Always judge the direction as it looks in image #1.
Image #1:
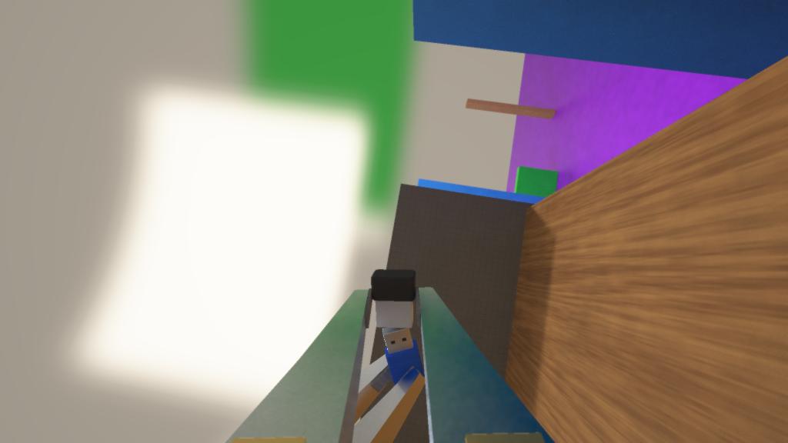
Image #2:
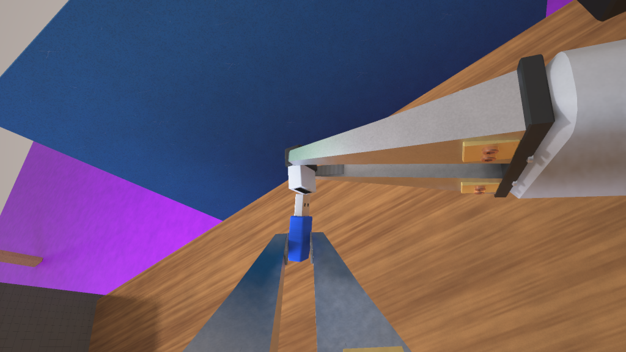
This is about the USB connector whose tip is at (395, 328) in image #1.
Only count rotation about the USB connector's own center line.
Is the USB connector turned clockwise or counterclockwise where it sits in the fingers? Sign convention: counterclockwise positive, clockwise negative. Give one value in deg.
-19

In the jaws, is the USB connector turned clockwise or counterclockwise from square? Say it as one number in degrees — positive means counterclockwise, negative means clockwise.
-19
